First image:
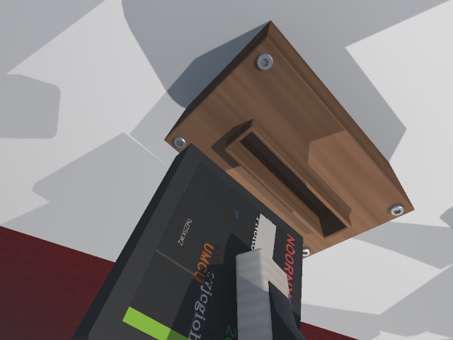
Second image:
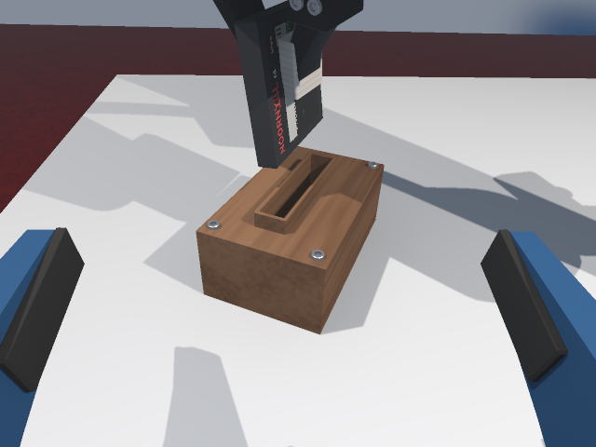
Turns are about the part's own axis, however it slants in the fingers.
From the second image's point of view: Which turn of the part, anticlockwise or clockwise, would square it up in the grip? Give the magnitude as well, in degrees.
Clockwise, 17°
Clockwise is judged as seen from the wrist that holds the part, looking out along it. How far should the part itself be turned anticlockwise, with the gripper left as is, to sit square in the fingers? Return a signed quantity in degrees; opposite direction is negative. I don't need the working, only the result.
-17
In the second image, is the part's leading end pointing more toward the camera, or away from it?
Away
